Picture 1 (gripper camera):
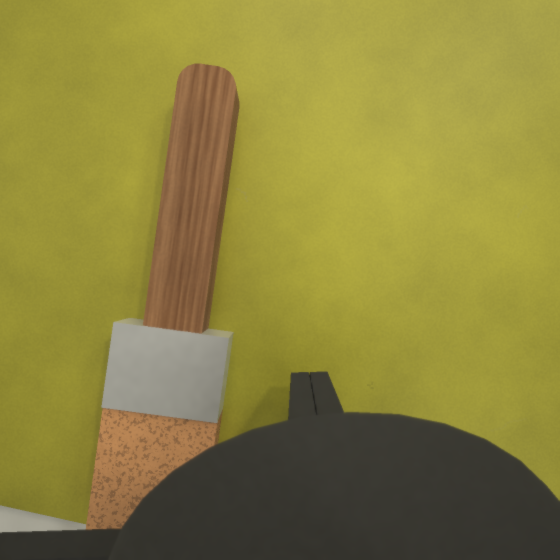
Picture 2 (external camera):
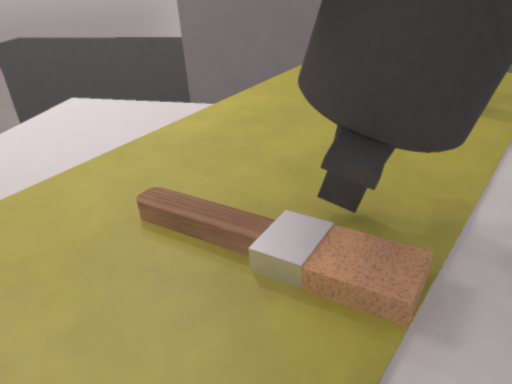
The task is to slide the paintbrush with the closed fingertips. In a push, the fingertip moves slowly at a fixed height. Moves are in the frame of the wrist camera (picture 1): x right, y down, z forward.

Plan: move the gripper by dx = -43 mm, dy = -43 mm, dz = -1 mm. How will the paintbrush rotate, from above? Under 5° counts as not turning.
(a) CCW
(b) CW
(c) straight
a

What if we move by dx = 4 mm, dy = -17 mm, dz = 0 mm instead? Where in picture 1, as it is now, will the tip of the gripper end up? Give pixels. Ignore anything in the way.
(321, 346)
